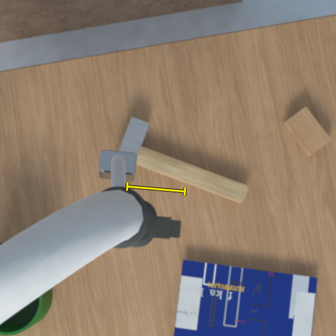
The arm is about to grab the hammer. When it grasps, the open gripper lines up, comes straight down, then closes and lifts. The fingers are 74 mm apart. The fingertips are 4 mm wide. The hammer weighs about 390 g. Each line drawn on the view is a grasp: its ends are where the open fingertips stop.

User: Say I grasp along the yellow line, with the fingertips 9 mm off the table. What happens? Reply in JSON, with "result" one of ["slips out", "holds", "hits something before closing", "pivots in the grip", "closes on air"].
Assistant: {"result": "closes on air"}
